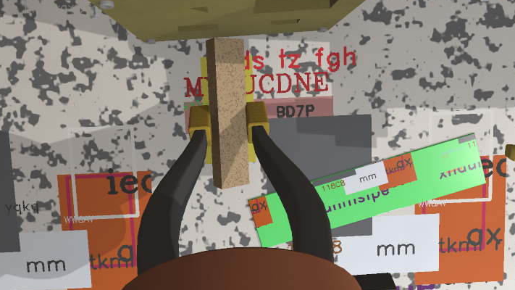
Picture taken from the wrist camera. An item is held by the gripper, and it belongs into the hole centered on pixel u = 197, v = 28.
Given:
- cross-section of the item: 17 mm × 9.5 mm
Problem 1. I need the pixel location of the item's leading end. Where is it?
[224, 39]

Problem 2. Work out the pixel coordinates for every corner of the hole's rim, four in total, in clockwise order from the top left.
[175, 26], [217, 23], [218, 29], [179, 32]

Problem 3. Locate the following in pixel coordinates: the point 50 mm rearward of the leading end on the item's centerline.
[229, 136]

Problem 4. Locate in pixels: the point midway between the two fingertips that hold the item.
[228, 113]

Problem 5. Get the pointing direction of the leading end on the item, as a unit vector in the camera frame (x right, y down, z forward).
[-0.04, -0.99, -0.13]

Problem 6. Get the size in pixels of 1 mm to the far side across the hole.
0.5

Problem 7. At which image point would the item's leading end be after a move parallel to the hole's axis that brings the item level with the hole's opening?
[224, 31]

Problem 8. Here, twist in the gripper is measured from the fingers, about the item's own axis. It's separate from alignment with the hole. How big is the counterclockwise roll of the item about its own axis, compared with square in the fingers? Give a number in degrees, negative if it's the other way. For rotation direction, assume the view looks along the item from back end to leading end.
-31

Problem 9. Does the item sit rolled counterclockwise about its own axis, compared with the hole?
no

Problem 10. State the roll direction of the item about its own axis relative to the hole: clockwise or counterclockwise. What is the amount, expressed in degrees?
clockwise, 31 degrees

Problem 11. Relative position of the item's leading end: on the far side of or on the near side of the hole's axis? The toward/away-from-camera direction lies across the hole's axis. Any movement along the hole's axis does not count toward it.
far side

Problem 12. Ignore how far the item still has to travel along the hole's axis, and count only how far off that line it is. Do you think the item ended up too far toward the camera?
No

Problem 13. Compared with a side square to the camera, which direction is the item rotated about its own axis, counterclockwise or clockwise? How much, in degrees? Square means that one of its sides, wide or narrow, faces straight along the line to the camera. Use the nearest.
clockwise, 30 degrees

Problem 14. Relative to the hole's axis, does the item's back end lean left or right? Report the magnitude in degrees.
left, 1 degree
